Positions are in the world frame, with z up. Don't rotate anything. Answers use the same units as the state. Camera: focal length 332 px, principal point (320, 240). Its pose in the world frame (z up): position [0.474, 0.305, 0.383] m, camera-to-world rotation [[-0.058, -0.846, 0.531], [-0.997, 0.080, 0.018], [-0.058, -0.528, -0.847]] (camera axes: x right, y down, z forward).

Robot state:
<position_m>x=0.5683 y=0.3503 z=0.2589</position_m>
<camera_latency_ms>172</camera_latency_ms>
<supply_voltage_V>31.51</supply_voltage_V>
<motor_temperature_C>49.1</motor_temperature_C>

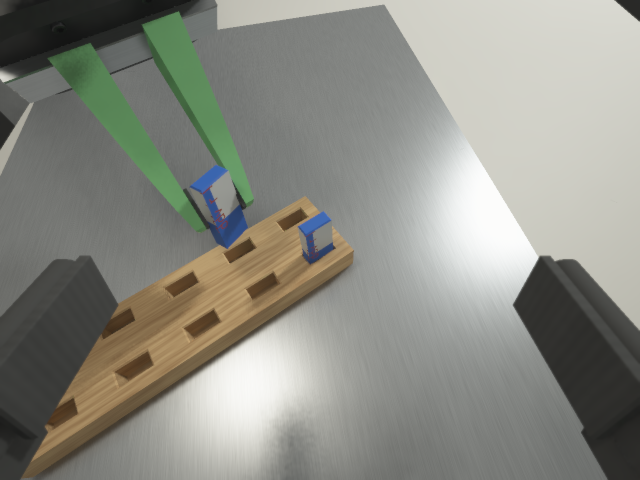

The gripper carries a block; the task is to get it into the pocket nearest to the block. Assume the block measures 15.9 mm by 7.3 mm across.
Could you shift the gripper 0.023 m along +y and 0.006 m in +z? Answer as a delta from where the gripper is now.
x=0.0000 y=0.0230 z=0.0060
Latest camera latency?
172 ms
